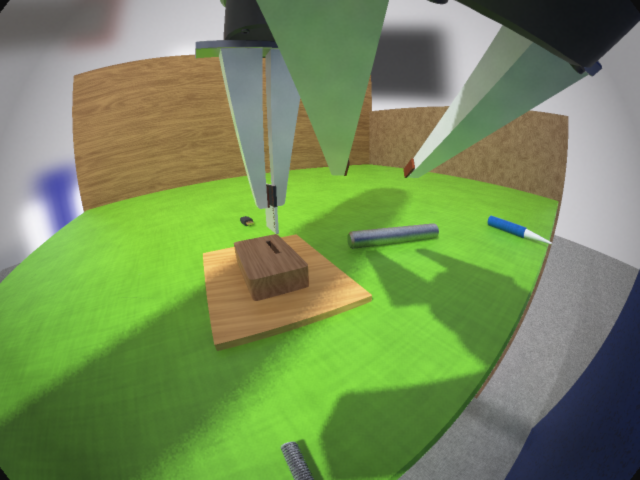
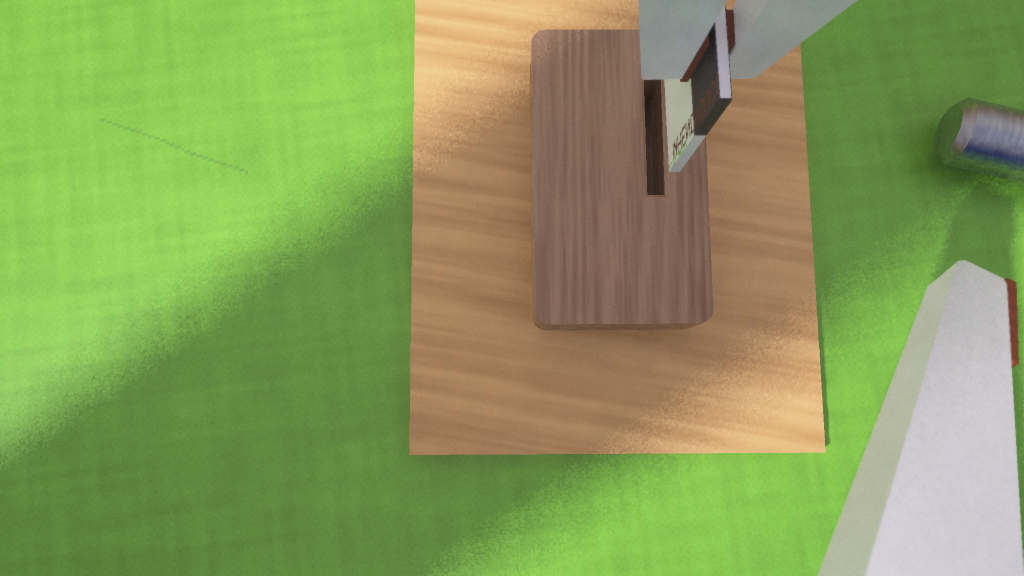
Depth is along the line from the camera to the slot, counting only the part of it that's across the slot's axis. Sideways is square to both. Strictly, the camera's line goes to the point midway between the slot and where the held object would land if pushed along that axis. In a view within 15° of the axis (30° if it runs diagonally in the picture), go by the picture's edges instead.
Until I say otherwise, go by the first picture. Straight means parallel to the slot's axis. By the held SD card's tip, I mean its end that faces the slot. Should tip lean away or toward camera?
away
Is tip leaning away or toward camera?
toward
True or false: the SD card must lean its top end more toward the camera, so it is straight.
True
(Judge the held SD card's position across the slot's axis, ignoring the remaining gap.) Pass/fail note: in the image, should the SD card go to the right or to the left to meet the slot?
To the left
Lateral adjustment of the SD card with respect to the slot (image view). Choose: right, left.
Left
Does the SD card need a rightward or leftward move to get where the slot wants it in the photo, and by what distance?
Leftward, 1 mm
